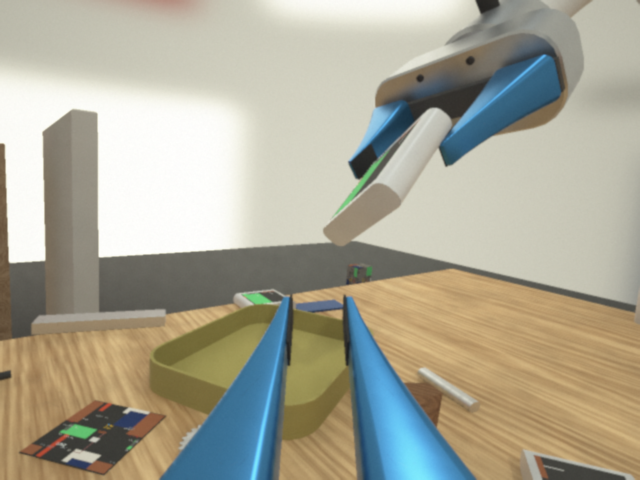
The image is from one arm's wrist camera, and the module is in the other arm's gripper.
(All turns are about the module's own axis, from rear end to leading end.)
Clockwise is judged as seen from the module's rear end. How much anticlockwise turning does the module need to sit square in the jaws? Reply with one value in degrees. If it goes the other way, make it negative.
+26

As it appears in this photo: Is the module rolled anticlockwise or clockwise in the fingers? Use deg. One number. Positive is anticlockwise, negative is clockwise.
+26

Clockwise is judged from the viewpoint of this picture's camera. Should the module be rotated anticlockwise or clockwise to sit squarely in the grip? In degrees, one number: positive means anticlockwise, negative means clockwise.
-26

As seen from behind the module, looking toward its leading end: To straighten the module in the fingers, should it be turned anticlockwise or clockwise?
Anticlockwise
